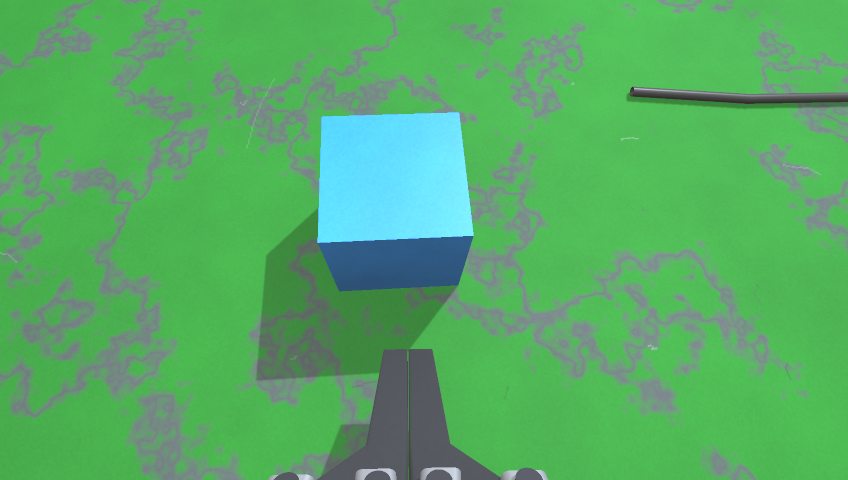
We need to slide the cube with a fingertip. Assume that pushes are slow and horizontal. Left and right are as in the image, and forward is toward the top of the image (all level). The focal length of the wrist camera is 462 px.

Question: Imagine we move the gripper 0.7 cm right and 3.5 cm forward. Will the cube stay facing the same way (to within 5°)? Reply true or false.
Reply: false

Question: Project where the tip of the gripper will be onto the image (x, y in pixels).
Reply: (432, 258)

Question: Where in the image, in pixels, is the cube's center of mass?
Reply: (395, 207)
